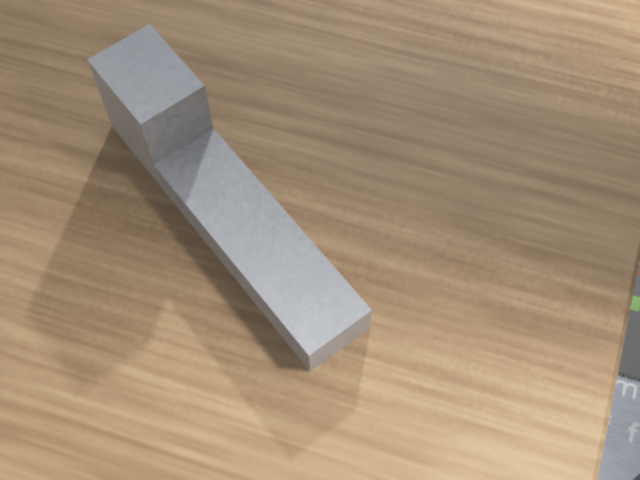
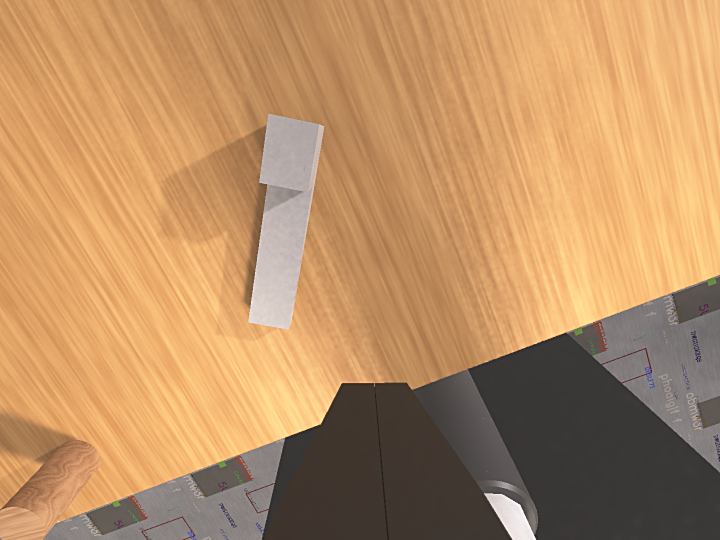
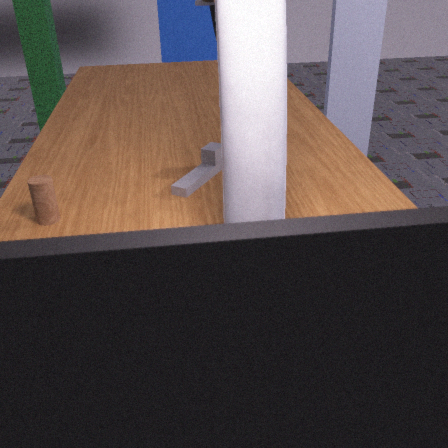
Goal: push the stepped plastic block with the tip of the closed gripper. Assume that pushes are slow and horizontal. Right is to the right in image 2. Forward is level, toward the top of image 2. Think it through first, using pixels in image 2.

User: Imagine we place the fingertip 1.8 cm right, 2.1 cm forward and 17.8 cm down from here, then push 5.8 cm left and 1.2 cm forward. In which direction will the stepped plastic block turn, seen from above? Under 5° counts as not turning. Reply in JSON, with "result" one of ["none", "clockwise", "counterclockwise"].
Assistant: Center of mass: [287, 205]
Path: [390, 204] to [294, 185]
Looking along the push, its line passes 1.6 cm right of the center of mass.
Pushing on the right turns it counterclockwise.
Answer: {"result": "counterclockwise"}
